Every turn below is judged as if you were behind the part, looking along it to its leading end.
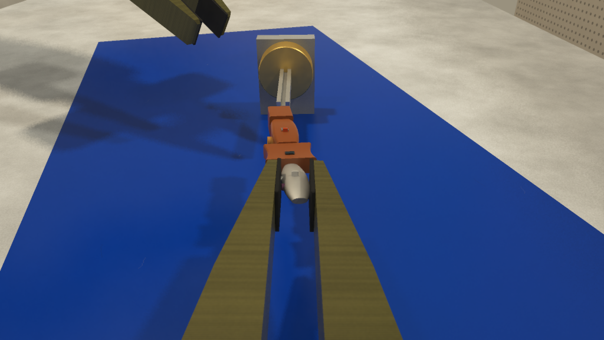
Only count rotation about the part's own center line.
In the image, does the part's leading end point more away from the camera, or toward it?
away
